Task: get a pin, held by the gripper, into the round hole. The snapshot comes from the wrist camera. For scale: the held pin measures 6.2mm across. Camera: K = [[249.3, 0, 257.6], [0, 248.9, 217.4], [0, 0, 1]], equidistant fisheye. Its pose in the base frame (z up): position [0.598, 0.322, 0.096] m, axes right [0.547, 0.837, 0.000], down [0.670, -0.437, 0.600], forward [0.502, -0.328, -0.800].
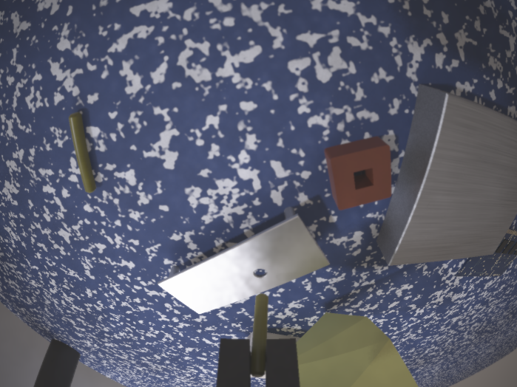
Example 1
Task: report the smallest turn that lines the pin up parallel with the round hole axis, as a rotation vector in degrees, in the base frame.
[-4, 1, 0]
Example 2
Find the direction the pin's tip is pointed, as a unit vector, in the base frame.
[0.01, 0.06, -1.00]
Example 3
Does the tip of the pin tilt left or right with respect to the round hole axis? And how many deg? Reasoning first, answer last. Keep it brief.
Tip at (262, 295)
30 mm back along its center line: (258, 353)
If it were straight, that would be at (262, 352)
The difference has a component of 4.3 px left
At about 2.43 px/mm, that's 4.3 / 2.43 = 1.8 mm
Its rear end leans asin(1.8 / 30) = 3° that way, so its tip points right
Final answer: 3 degrees right
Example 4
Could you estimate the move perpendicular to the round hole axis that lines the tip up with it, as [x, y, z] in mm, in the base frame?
[-3.8, 1.5, 0.0]
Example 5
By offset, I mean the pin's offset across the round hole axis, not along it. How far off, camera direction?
4.0 mm too far from the camera.
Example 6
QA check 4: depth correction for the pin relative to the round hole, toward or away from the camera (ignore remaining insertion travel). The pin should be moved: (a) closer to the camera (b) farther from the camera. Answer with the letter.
a
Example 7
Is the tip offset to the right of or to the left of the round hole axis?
Right
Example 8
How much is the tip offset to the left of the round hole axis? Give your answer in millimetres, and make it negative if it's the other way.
-0.8
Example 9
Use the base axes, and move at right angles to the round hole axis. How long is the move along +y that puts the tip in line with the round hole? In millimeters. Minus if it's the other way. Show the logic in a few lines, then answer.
Move right ≈ -0.8 mm, along [0.53, 0.85, 0.00]
Move to the far side ≈ -4.0 mm, along [0.85, -0.53, 0.00]
y: -0.8 × 0.85 + -4.0 × -0.53 = 1.4 mm
Final answer: +1.4
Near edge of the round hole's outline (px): (260, 269)
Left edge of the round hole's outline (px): (253, 273)
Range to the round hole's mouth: 12.6 cm
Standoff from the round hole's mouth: 10.9 mm
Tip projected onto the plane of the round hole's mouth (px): (261, 278)
